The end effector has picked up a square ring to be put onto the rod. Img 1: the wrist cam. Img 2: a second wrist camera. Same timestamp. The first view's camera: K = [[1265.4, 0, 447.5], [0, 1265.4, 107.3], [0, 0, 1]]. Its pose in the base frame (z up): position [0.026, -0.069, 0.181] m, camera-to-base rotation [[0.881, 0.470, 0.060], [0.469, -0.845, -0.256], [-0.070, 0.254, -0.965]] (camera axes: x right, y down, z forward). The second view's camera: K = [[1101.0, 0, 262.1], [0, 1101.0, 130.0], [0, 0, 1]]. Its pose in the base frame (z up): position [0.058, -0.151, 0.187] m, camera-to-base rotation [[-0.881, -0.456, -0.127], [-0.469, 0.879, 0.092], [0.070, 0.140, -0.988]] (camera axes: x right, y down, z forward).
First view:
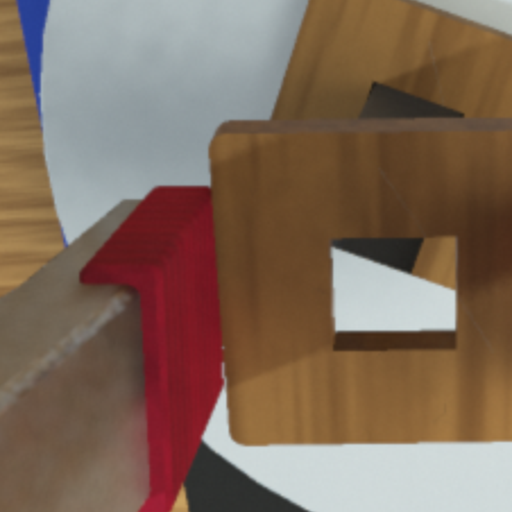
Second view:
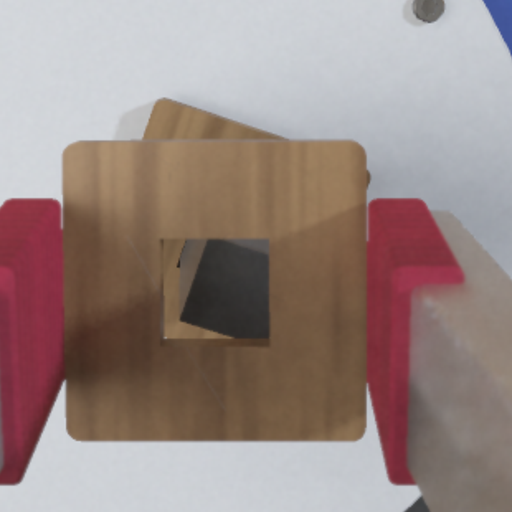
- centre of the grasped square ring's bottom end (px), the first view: x=394, y=276
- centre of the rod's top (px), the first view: x=377, y=210
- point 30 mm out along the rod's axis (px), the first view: x=335, y=324
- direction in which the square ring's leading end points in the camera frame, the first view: [-0.02, -0.33, 0.94]
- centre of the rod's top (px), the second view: x=237, y=292
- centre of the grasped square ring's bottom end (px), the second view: x=216, y=286
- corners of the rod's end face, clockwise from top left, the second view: x=208, y=235, x=295, y=263, x=265, y=348, x=178, y=320
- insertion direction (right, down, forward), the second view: [-0.07, -0.14, 0.99]
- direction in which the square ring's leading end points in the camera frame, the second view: [0.02, -0.06, 1.00]
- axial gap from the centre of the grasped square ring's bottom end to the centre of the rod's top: 9.7 mm
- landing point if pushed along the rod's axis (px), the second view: x=214, y=264
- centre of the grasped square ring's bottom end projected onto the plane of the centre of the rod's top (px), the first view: x=404, y=242

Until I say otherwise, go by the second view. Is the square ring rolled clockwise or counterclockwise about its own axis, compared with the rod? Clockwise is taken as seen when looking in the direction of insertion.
counterclockwise

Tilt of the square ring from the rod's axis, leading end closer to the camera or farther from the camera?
farther

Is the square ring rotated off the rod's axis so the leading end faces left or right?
right

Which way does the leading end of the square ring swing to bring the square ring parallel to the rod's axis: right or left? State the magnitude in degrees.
left, 5°

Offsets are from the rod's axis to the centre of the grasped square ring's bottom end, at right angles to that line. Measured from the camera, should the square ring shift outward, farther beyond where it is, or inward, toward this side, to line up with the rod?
Outward

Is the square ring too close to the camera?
Yes.
